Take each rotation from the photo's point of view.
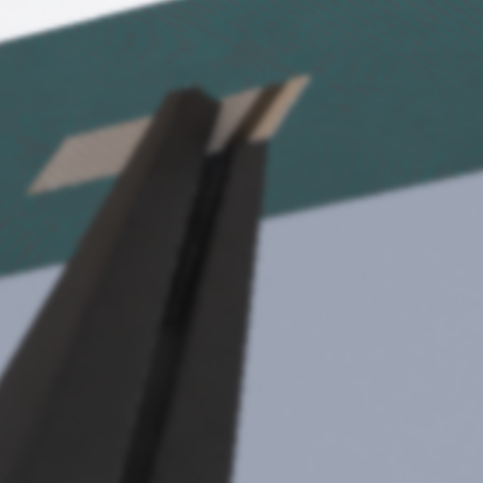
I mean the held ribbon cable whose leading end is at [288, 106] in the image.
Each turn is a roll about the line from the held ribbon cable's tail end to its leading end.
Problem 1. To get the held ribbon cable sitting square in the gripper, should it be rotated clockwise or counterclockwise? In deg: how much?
16° counterclockwise
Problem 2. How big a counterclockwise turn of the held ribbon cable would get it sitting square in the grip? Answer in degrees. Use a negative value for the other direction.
16
